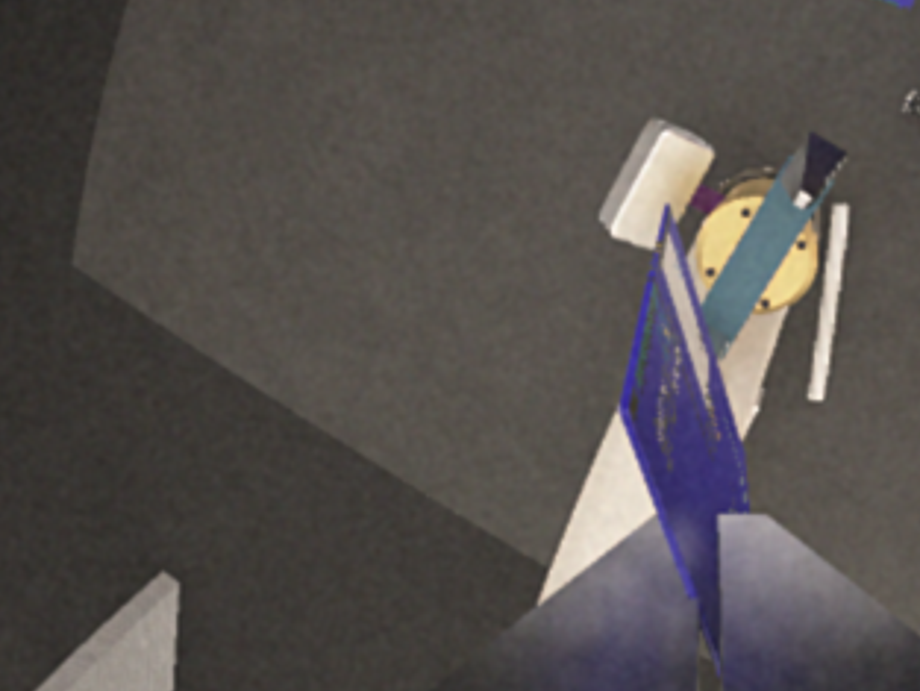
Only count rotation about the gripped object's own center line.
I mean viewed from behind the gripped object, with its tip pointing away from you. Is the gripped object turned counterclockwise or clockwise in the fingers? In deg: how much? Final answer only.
Counterclockwise, 15.6°
